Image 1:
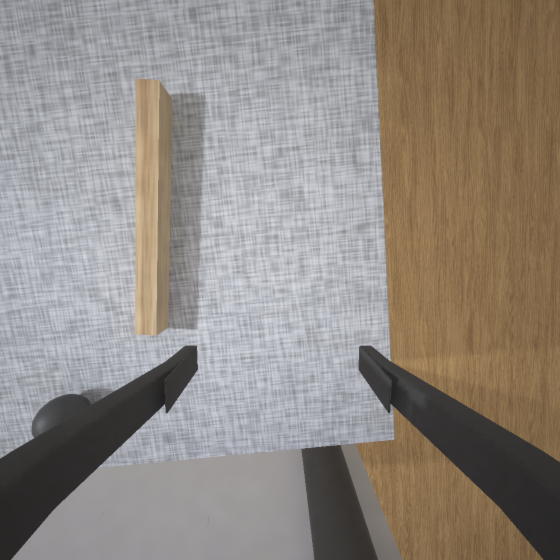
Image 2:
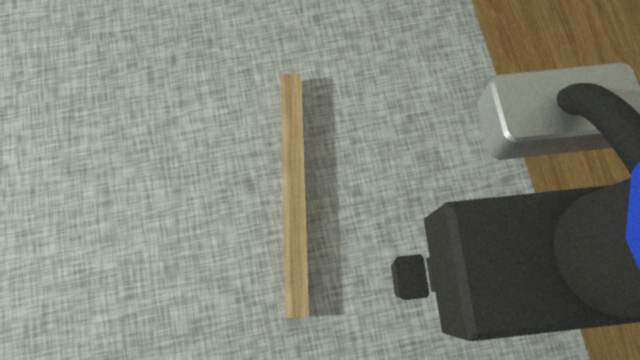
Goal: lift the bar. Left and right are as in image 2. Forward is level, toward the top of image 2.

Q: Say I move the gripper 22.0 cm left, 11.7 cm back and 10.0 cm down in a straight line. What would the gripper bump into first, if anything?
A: Nothing
